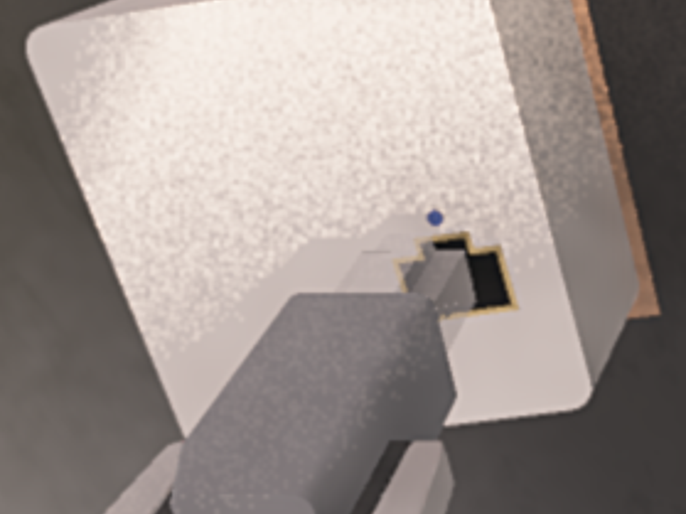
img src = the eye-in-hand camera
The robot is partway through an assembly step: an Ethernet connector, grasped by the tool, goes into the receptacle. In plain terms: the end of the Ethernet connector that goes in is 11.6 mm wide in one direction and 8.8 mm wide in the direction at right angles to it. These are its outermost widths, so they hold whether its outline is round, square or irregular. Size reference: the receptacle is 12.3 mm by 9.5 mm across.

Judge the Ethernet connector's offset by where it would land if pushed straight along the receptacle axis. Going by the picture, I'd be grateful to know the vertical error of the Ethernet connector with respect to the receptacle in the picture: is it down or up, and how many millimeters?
Up, 4.9 mm

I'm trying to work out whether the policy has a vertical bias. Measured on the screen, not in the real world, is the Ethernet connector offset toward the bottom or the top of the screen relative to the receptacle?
Top

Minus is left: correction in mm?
0.6 mm

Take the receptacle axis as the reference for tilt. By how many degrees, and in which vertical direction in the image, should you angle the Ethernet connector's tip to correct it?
9° down

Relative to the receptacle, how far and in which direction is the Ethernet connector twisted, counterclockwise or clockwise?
It's twisted 7° clockwise.

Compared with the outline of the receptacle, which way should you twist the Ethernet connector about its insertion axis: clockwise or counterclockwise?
Twist it counterclockwise.
